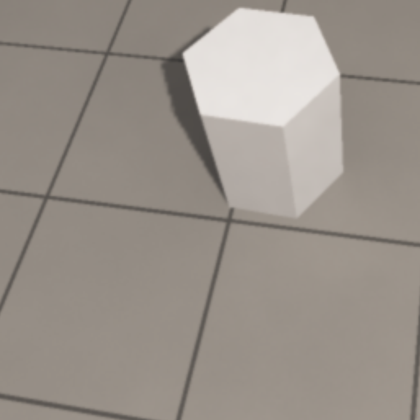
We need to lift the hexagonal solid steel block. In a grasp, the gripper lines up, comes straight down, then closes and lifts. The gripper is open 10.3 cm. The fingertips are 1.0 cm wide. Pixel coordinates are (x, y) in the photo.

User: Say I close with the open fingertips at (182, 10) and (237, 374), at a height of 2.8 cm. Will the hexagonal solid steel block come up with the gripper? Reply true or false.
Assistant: false
